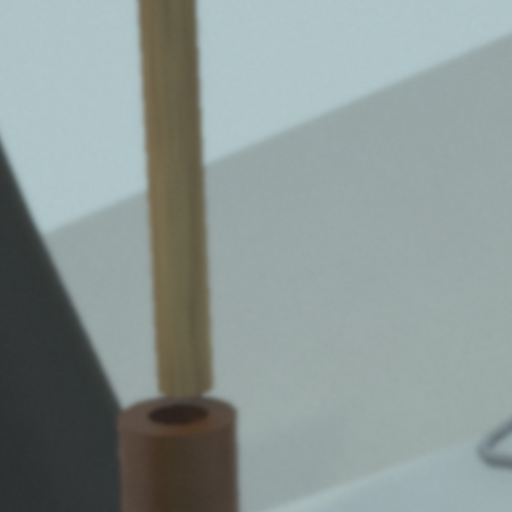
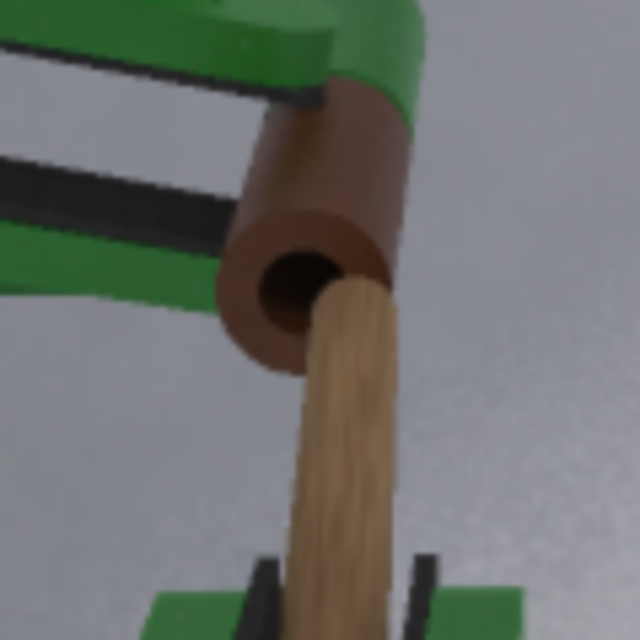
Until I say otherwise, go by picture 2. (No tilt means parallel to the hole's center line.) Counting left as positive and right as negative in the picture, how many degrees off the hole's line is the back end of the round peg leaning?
-2°

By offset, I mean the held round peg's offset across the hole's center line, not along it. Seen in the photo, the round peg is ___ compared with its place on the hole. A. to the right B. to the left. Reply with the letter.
A

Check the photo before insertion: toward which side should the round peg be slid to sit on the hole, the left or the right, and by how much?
The left, 3.4 mm
